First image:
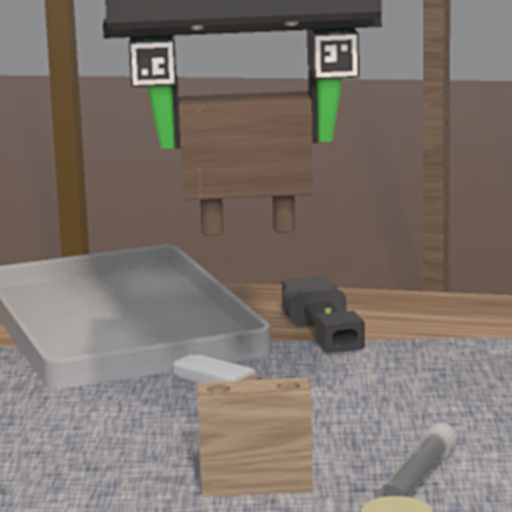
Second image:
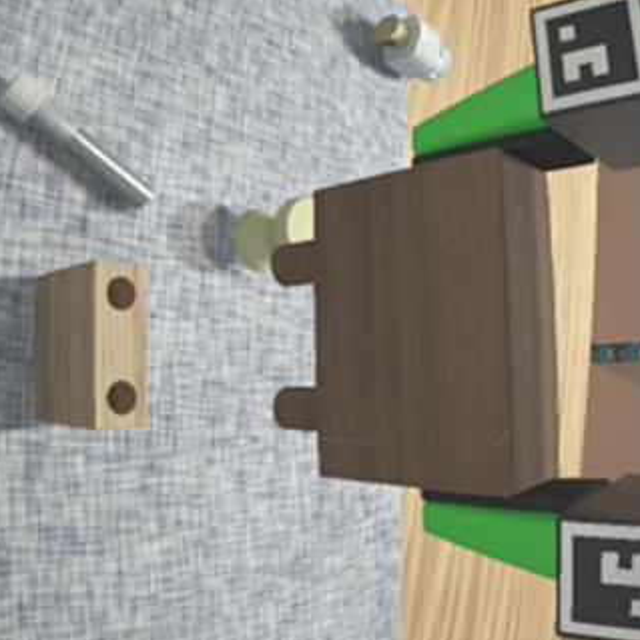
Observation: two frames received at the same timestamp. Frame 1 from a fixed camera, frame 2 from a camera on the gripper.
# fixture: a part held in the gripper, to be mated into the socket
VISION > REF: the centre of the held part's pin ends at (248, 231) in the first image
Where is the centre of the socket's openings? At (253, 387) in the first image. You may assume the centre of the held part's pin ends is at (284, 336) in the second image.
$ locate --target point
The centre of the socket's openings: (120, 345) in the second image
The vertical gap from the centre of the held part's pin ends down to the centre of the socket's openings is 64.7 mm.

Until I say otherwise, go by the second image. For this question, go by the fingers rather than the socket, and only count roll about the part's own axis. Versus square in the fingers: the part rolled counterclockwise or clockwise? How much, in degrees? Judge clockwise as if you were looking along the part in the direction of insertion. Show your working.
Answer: Across its leading end, its midline runs from (283, 245) to (287, 429)
Square in the fingers, that would run from (283, 245) to (287, 429)
So it's rolled about 0°
So: 0 degrees
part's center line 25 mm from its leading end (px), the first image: (246, 169)
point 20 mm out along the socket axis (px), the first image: (251, 340)
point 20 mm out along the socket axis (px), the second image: (160, 343)
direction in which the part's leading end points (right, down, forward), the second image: [-0.82, 0.08, 0.57]
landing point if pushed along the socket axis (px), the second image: (120, 345)
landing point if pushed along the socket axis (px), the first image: (253, 387)
